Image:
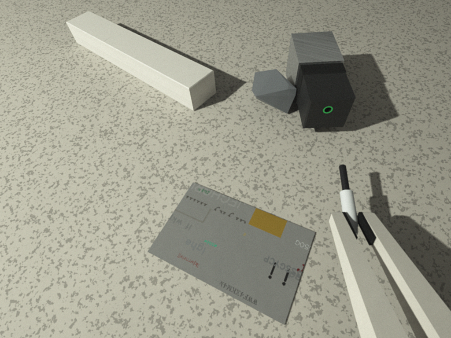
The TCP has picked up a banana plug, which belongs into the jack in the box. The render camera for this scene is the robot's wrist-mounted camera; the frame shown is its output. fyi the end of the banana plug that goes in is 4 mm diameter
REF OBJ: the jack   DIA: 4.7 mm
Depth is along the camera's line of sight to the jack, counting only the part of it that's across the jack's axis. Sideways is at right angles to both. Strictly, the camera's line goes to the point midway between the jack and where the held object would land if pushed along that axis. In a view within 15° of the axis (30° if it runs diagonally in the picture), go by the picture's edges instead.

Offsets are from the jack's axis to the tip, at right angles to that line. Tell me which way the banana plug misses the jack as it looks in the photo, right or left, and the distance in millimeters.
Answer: Left, 1 millimeter
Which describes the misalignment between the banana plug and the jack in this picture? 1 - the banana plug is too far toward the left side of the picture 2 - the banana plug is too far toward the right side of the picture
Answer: 1
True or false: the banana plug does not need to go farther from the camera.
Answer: True
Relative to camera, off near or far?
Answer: Far
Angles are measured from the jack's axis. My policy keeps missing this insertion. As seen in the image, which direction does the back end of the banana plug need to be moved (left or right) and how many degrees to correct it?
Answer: Right, 6 degrees
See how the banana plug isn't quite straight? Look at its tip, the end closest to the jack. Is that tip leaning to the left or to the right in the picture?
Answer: Right
